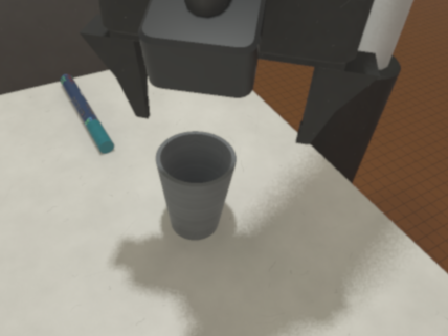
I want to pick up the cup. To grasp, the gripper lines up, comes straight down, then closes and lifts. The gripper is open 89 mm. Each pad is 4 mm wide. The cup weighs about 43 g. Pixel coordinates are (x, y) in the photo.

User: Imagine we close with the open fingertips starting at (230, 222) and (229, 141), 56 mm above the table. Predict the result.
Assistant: It slips out as the fingers close.
